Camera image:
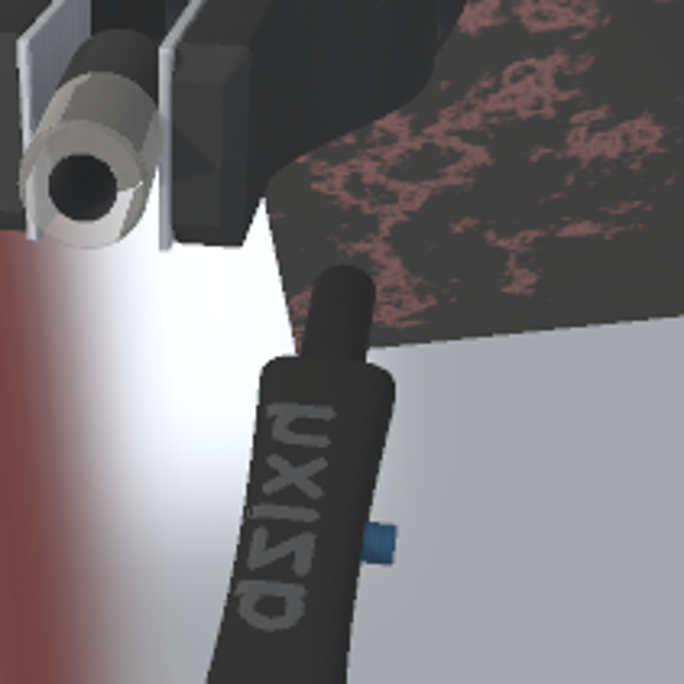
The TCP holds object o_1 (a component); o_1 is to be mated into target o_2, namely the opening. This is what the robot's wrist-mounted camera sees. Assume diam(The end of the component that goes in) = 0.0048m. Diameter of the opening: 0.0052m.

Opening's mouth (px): [82, 188]
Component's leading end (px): [344, 288]
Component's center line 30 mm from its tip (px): [290, 605]
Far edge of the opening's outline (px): [77, 220]
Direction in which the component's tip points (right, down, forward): [0.19, -0.82, 0.54]
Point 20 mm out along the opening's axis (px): [38, 300]
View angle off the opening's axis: 23°
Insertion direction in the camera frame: [0.12, -0.62, 0.78]
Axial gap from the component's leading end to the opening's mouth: 5.0 mm
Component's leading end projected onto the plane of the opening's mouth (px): [345, 261]
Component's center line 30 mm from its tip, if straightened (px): [336, 500]
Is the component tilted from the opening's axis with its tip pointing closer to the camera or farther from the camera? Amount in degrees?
Closer, 18°
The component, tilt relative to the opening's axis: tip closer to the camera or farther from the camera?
Closer
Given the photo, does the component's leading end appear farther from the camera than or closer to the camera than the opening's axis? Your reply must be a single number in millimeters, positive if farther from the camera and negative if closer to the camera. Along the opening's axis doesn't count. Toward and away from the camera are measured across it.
1.4
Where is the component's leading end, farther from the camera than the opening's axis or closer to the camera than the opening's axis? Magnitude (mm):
Farther, 1.4 mm
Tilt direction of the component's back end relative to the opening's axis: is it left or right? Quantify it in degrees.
Left, 1°
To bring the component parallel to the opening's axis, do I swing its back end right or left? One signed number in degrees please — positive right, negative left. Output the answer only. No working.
1
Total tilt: 18°
